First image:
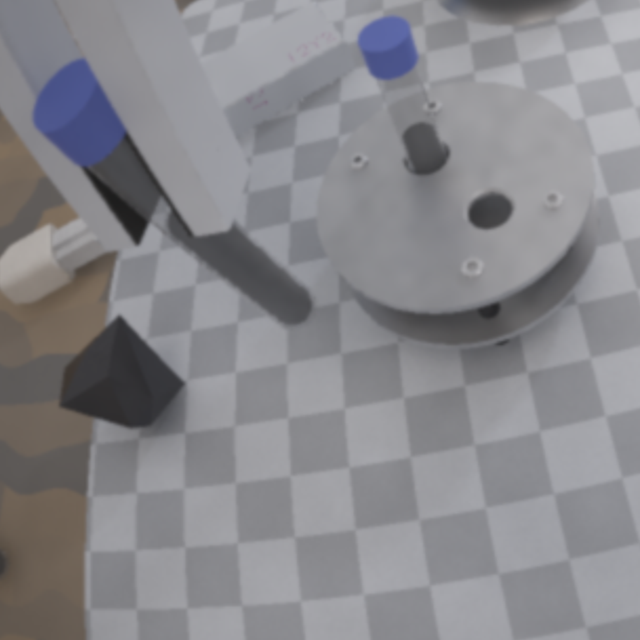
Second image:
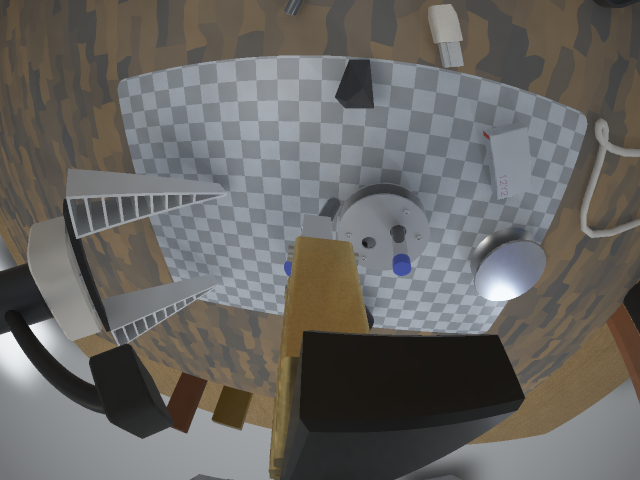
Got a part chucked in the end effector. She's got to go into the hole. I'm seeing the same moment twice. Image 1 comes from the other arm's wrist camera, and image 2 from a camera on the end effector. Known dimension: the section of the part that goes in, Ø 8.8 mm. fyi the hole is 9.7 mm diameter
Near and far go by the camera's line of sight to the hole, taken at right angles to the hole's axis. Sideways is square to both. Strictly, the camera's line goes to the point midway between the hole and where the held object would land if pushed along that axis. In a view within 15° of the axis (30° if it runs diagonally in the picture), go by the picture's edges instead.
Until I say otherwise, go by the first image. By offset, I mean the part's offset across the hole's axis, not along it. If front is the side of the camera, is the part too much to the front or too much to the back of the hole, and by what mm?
Too much to the front, 10.6 mm.

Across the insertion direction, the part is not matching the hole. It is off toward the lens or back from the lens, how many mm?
Toward the lens, 10.6 mm.

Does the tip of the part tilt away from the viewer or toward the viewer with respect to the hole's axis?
Away

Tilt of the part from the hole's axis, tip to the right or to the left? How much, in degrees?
Right, 7°
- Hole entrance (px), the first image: (488, 208)
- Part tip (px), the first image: (297, 309)
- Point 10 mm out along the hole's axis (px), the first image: (479, 178)
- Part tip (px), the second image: (334, 202)
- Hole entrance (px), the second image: (368, 243)
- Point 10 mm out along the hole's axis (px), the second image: (368, 252)
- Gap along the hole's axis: 13.1 mm
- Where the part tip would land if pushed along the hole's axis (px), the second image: (337, 191)
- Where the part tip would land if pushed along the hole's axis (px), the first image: (324, 342)

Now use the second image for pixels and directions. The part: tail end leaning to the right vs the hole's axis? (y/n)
No

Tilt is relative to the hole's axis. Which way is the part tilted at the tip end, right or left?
Right
